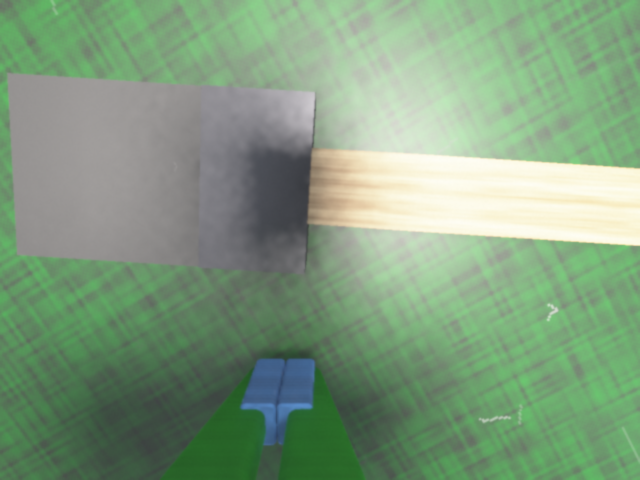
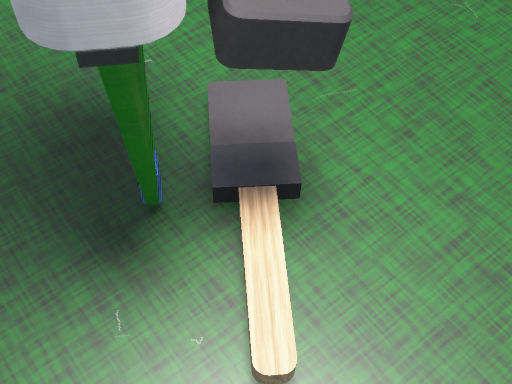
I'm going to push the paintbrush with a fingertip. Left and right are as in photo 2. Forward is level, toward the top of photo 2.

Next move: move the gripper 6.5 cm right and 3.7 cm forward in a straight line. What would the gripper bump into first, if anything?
The paintbrush
